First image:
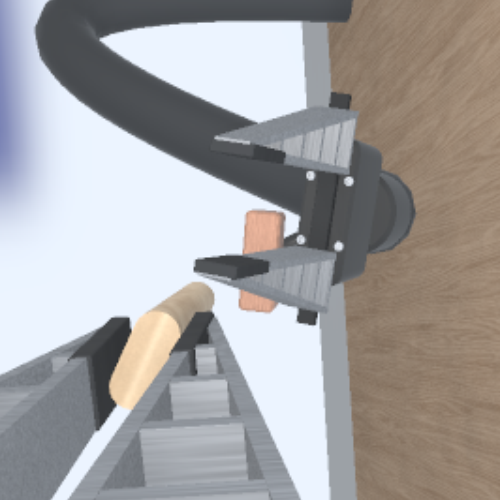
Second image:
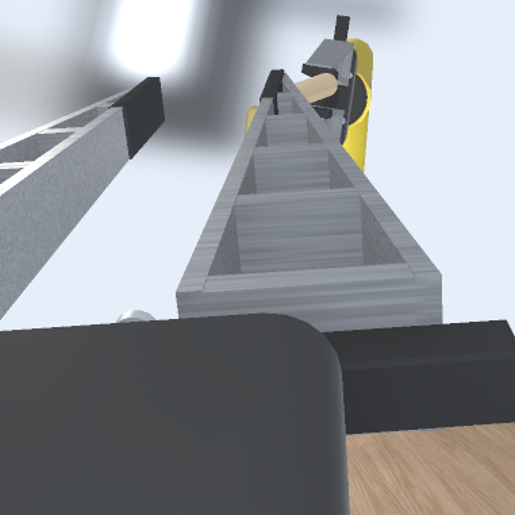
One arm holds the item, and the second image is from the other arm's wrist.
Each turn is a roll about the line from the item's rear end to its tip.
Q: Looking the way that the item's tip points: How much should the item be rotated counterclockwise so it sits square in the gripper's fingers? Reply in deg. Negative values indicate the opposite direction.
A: +28
